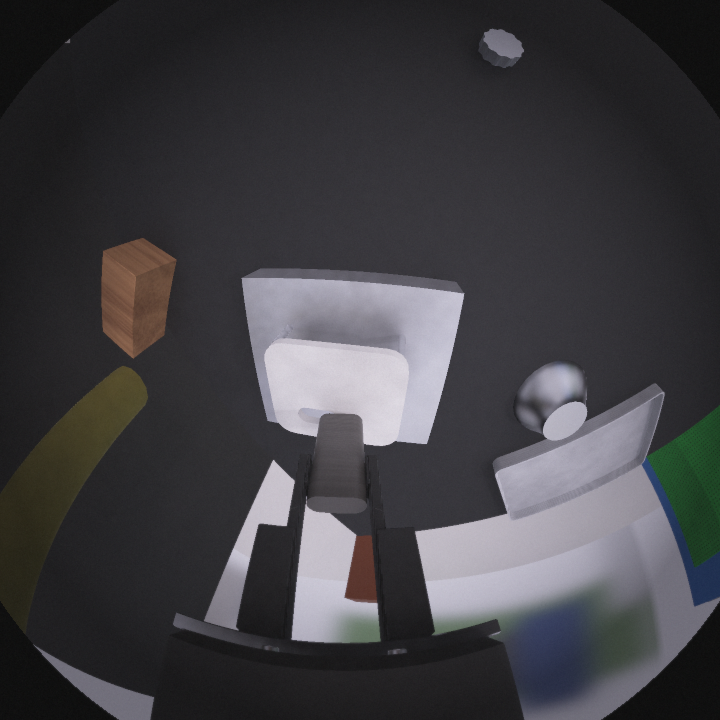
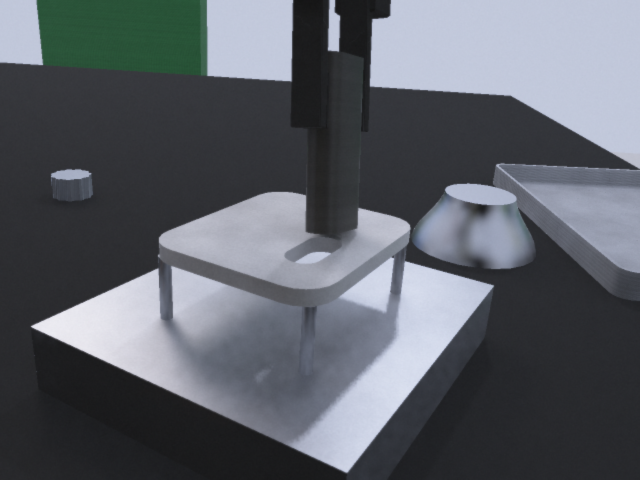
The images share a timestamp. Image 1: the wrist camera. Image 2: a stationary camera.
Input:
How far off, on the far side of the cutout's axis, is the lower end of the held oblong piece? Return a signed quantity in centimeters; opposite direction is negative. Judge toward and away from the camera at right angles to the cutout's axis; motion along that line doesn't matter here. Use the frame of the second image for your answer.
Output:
1.5
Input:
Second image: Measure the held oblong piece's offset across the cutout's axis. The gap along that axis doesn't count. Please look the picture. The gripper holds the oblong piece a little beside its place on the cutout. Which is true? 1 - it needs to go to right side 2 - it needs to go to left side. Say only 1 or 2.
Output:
2
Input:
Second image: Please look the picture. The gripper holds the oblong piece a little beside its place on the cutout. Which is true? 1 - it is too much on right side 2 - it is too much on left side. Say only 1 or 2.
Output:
1
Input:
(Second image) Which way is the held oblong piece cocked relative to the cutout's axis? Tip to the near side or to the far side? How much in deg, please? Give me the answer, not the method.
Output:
12° to the near side
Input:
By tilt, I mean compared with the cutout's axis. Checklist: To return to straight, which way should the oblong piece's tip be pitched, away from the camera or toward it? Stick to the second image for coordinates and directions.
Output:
The tip should be pitched 12° away from the camera.
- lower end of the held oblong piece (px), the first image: (341, 421)
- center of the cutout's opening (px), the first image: (318, 417)
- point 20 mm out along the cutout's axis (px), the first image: (309, 438)
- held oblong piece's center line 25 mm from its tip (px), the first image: (339, 447)
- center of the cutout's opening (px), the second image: (313, 249)
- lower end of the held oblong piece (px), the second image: (332, 229)
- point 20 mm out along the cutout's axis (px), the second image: (317, 199)
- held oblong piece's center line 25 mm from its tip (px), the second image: (334, 167)
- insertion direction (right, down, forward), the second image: [-0.06, 0.93, 0.37]
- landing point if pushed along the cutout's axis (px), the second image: (331, 236)
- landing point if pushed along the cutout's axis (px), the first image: (341, 419)
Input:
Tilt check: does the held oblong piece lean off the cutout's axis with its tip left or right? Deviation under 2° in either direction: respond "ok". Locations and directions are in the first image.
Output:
left
